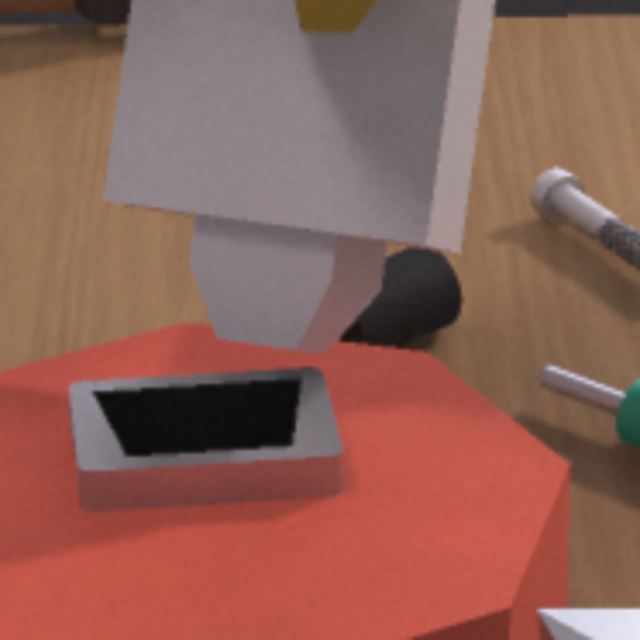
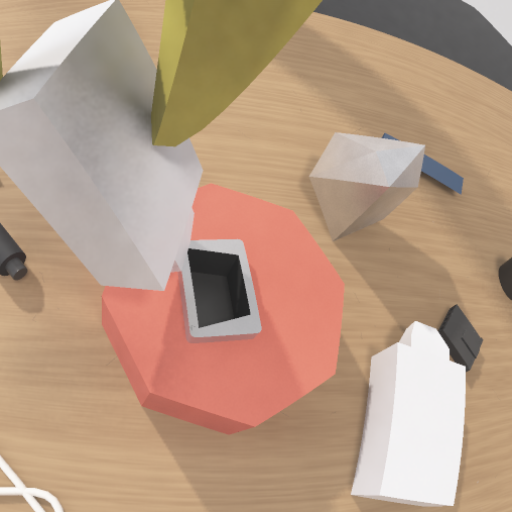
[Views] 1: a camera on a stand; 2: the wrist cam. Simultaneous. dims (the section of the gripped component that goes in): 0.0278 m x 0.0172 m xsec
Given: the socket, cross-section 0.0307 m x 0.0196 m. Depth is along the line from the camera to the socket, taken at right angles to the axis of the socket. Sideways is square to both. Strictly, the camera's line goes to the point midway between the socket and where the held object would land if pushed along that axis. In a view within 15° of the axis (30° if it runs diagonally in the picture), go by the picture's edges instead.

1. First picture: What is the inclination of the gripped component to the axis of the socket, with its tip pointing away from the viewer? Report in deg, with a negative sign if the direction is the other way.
-27
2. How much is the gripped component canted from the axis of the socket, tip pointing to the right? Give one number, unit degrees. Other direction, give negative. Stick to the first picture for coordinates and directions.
-10
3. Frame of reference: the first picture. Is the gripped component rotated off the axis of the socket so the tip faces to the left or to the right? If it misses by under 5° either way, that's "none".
Left
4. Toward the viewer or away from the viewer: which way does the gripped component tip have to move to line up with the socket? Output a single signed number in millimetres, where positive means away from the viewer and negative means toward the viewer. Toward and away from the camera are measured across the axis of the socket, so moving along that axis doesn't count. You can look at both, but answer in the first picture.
-16.6
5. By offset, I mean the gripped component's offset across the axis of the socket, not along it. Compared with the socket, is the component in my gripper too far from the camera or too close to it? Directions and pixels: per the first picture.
It's too far from the camera.
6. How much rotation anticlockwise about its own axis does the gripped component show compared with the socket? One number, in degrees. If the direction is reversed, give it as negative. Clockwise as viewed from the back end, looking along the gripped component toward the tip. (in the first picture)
-24
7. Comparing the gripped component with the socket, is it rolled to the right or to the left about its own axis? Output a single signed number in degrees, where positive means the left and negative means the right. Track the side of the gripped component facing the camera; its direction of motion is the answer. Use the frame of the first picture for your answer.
24
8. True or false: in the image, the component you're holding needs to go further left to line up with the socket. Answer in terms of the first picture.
True
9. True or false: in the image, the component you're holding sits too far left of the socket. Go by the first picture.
False
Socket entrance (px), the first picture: (203, 417)
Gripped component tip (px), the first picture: (265, 345)
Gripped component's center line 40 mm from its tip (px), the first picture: (303, 74)
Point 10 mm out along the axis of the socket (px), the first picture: (201, 355)
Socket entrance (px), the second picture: (219, 285)
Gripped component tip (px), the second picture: (173, 256)
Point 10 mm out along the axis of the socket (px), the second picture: (226, 271)
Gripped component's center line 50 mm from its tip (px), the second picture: (110, 147)
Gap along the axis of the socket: 2.5 mm
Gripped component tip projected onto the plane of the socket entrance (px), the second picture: (172, 259)
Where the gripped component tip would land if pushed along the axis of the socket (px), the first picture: (265, 360)
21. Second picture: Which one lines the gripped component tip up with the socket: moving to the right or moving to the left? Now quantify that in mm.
Right, 19.0 mm
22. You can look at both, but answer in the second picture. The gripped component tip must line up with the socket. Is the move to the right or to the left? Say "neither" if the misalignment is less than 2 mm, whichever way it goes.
Right
